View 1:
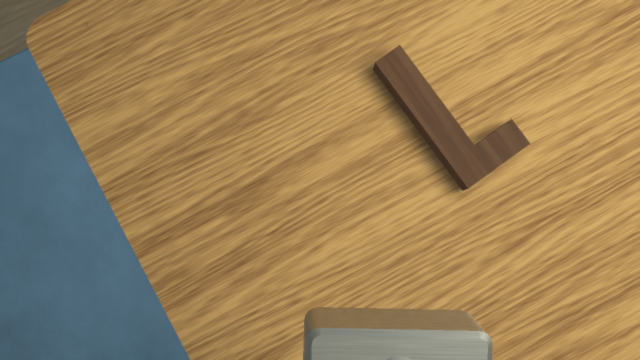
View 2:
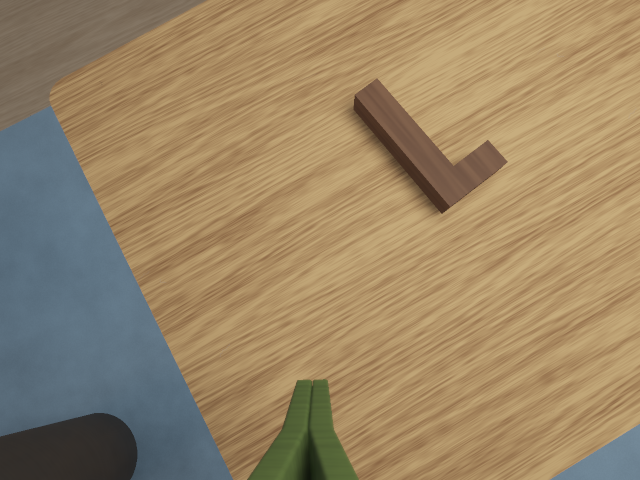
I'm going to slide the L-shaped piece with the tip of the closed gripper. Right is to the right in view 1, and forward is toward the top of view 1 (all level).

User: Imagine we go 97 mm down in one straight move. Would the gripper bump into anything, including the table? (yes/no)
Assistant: no
